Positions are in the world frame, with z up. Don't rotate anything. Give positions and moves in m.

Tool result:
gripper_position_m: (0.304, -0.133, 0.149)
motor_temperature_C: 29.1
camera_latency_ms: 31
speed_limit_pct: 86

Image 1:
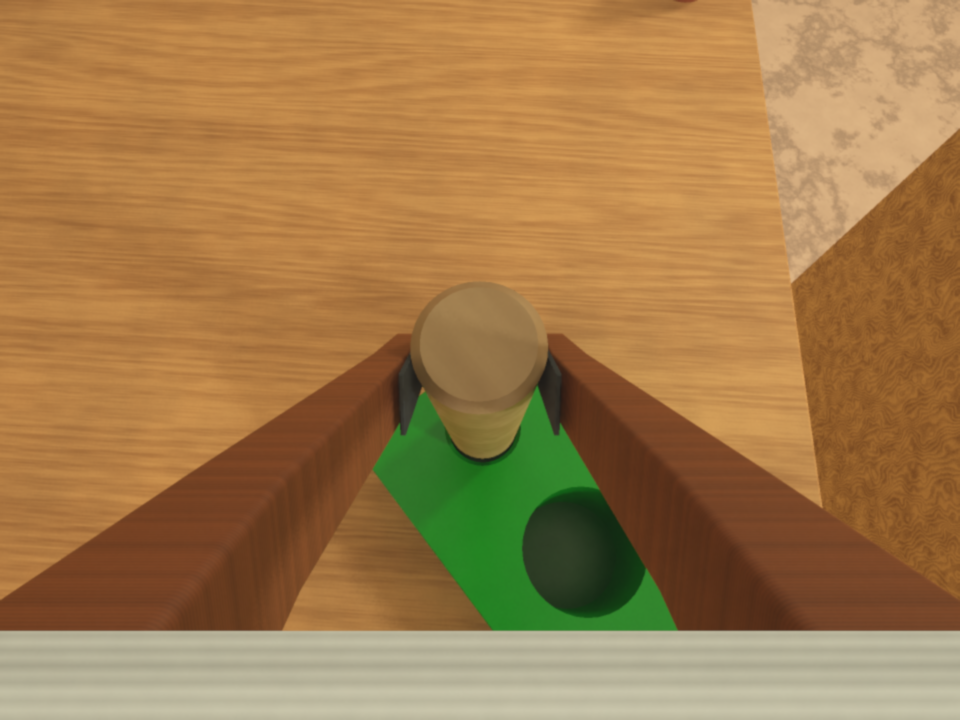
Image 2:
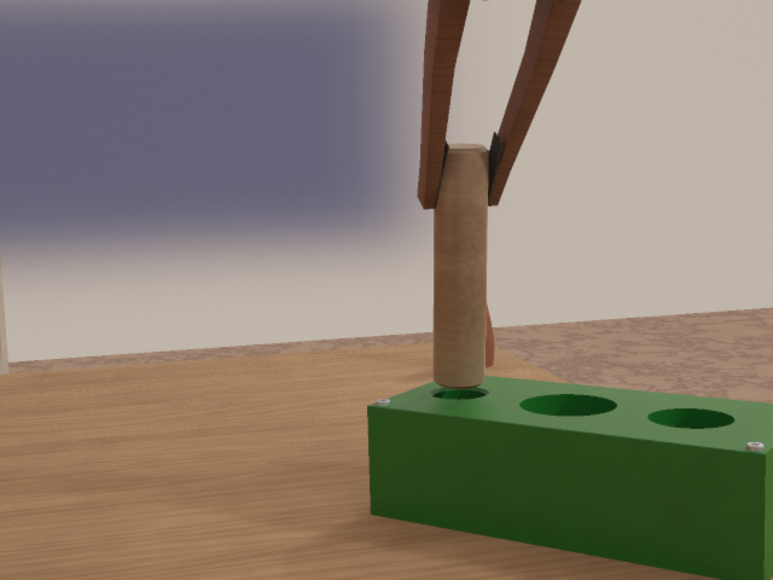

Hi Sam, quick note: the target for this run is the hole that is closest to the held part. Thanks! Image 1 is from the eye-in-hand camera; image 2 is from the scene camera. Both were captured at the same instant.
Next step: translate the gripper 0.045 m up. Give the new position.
(0.304, -0.133, 0.194)
